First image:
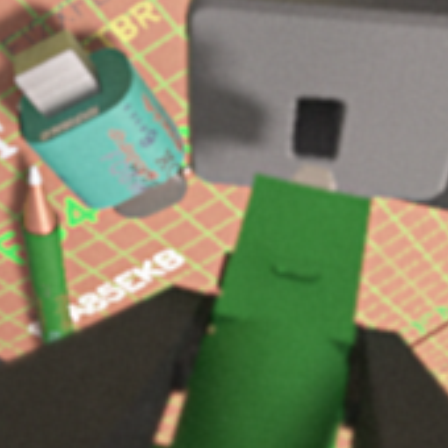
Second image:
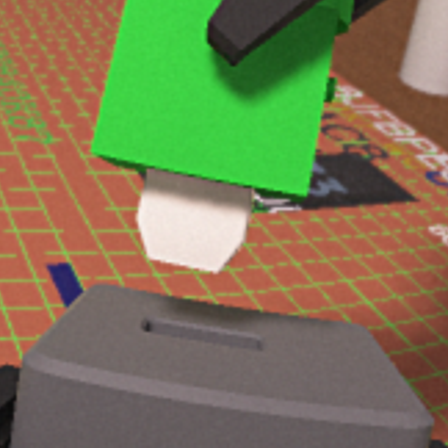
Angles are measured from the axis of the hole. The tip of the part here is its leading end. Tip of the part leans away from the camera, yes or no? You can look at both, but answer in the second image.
No
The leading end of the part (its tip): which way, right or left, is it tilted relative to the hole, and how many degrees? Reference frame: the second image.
Left, 2°
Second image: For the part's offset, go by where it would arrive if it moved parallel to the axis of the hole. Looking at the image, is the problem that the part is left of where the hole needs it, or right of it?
It's left of it.
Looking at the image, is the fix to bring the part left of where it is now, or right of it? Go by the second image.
The fix is to bring it right.
